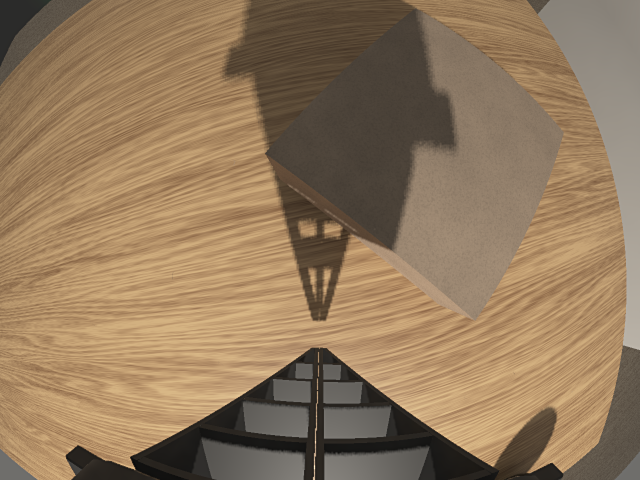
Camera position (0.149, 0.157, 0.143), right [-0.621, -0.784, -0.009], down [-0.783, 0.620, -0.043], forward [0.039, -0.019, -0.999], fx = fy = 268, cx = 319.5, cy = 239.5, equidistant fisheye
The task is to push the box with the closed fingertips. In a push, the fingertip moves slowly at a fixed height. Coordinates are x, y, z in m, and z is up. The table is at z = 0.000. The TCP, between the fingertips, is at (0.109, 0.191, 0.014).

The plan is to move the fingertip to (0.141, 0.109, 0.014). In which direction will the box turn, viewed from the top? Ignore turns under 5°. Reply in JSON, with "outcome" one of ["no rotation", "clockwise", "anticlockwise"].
{"outcome": "no rotation"}

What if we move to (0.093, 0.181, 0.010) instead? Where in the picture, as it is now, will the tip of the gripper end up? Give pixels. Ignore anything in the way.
(352, 362)
